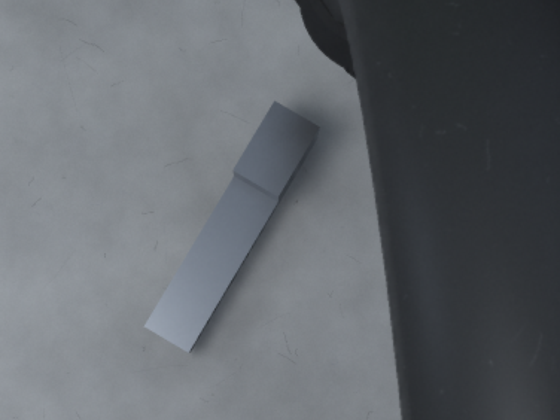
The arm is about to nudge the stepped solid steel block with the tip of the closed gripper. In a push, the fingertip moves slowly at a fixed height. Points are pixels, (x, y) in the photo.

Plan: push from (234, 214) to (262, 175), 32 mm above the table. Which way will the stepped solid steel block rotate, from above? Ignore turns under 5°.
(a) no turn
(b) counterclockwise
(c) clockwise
a
